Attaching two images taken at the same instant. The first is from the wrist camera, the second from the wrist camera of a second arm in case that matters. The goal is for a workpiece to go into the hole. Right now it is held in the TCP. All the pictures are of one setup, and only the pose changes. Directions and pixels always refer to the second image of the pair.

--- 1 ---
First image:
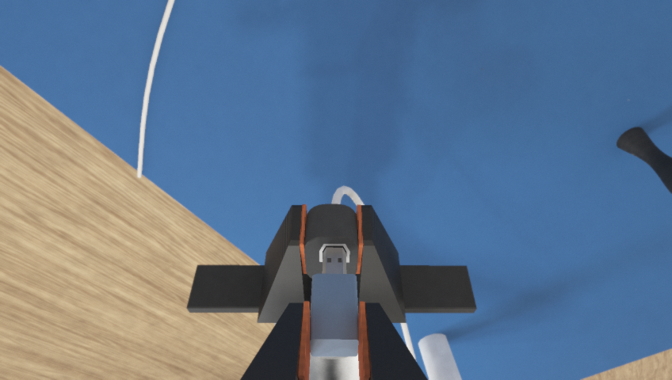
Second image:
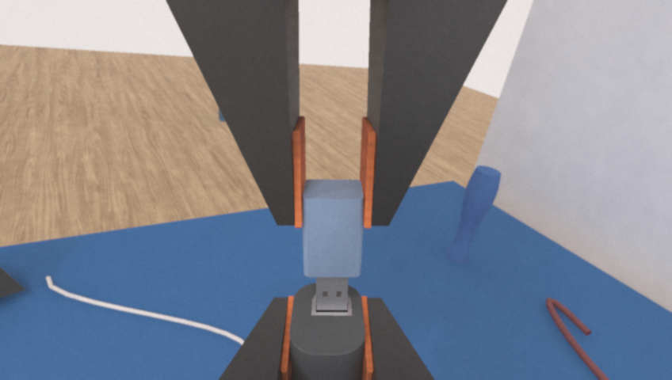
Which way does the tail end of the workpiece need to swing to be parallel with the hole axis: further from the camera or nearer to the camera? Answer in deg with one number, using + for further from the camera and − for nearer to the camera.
0.0

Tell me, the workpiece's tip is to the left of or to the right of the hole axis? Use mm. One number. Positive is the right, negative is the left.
0

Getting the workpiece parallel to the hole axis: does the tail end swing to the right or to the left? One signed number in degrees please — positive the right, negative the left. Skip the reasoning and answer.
0.0

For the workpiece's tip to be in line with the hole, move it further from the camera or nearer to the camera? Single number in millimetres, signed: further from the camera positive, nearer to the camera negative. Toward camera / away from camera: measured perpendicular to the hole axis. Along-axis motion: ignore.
0

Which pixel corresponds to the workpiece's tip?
(331, 301)

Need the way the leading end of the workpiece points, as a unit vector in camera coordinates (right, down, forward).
[-0.02, 0.89, 0.45]

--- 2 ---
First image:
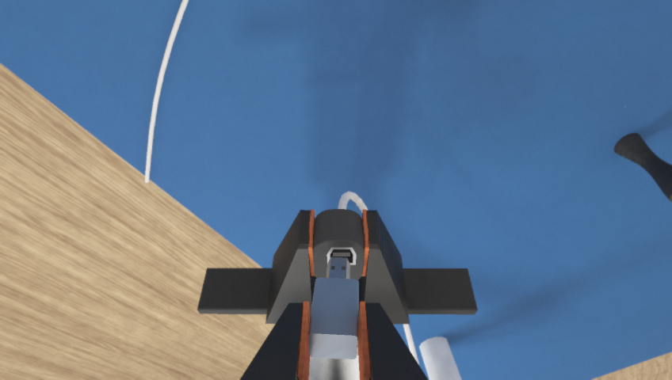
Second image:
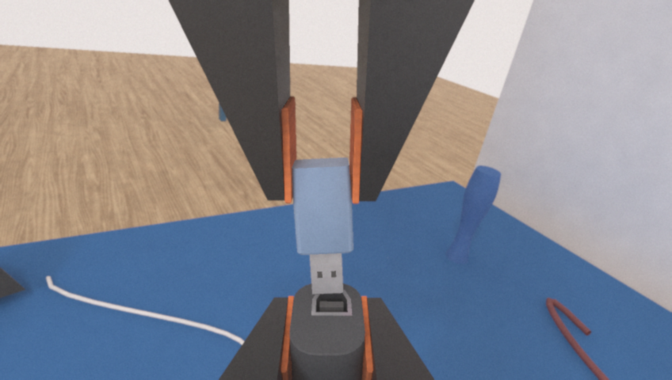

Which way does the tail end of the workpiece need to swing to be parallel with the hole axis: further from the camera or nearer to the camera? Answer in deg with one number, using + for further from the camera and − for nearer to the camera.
-10.2

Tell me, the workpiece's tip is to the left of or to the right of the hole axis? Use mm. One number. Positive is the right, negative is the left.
-1

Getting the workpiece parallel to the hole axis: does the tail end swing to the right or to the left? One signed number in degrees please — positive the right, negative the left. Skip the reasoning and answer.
3.3

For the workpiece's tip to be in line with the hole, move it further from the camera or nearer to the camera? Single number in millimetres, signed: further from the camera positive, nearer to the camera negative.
-1

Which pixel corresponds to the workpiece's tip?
(327, 286)

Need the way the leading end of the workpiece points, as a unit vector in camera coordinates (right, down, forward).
[0.04, 0.96, 0.28]

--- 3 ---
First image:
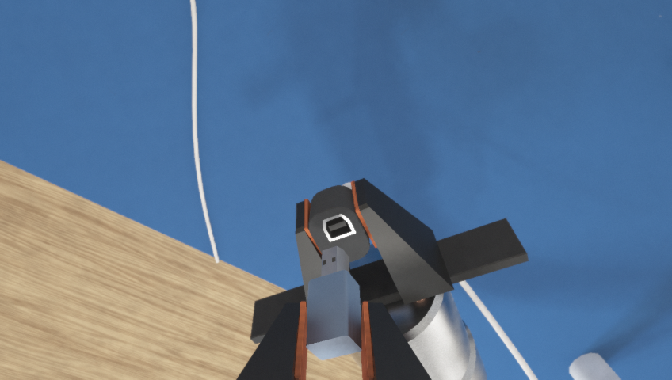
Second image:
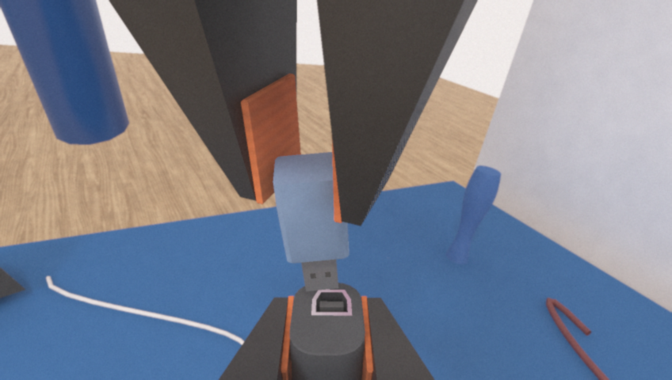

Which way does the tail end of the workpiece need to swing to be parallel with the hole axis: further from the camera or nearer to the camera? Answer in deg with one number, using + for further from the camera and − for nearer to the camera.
11.0

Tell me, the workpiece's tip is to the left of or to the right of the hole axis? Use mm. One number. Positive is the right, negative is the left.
-3

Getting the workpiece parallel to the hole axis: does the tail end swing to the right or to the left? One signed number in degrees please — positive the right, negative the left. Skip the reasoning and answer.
4.4

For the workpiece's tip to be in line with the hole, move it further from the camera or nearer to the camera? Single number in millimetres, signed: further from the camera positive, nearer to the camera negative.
3

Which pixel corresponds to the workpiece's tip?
(321, 278)

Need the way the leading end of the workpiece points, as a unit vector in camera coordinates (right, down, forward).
[0.06, 0.79, 0.61]

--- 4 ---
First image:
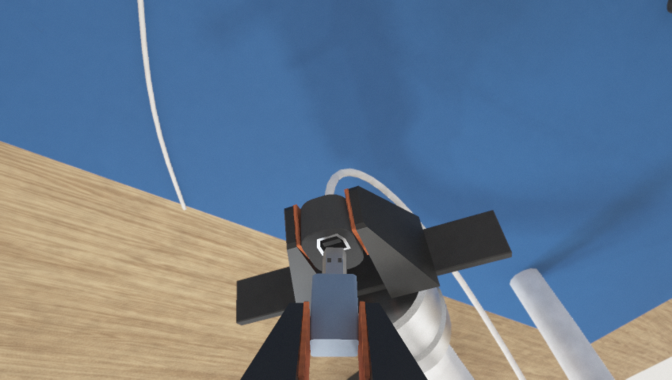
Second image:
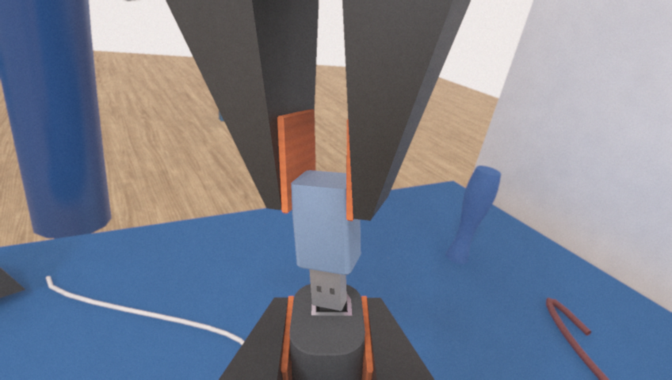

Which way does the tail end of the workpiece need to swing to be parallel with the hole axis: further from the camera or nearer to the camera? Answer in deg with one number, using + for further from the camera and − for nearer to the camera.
-4.8

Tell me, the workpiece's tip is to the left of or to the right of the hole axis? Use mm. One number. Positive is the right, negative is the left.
0

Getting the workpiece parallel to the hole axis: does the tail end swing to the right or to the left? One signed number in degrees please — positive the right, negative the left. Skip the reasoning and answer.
3.1

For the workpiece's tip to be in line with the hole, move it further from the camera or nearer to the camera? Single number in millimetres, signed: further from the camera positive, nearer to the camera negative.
2

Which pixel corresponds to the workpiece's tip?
(331, 300)

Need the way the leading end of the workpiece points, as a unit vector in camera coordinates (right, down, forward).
[0.04, 0.93, 0.37]
